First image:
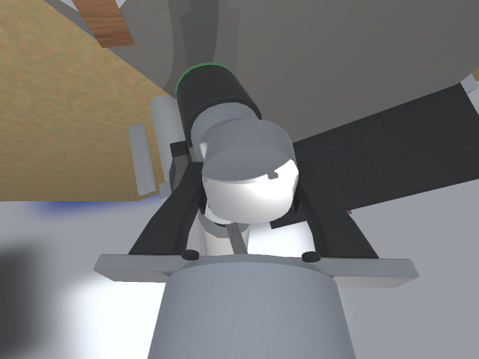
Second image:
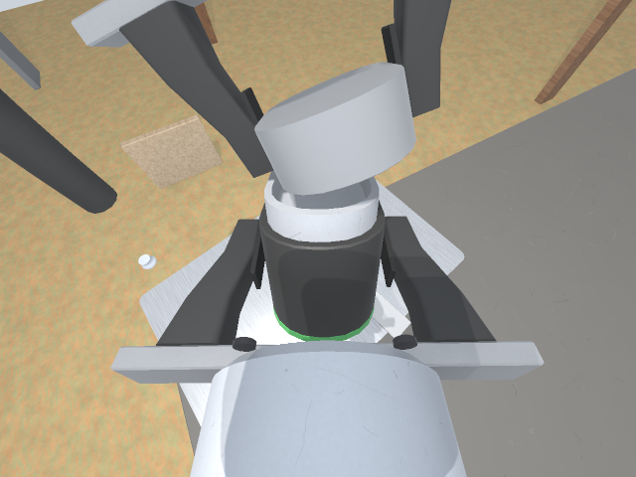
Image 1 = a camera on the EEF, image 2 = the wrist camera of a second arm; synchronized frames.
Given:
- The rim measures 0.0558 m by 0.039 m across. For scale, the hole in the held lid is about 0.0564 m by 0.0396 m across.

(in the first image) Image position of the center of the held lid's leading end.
x=249, y=166

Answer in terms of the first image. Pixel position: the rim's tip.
x=231, y=156

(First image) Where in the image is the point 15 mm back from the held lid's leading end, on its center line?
x=249, y=187

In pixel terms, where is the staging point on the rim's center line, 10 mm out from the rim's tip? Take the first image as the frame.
x=236, y=168

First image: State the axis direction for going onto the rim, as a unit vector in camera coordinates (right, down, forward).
[-0.30, -0.71, 0.63]

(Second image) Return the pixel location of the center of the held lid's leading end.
x=342, y=149

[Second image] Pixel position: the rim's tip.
x=321, y=176

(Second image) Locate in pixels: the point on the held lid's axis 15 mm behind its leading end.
x=327, y=105

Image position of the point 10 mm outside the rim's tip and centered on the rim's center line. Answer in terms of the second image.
x=320, y=149

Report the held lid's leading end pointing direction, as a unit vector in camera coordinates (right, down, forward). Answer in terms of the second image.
[0.35, 0.77, 0.53]

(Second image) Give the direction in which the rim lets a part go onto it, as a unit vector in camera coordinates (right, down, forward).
[0.02, 0.82, 0.57]

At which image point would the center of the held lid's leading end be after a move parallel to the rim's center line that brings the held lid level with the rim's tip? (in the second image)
x=341, y=176

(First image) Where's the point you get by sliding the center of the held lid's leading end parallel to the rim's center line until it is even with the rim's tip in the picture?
x=243, y=154

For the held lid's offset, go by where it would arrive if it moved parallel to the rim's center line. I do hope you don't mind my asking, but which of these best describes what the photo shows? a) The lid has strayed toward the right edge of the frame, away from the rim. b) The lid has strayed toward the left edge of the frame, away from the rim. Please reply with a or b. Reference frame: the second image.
a

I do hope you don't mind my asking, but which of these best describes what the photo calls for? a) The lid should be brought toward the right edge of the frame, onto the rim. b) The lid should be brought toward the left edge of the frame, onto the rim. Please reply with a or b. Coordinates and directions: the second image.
b

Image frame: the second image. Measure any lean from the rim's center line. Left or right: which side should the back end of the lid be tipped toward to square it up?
Right

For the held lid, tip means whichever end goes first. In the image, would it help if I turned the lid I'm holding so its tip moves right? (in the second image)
No

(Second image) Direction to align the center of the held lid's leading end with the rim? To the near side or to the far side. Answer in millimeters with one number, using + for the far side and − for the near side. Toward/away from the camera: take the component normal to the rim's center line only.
0.2

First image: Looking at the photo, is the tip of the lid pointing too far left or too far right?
It's pointing too far right.
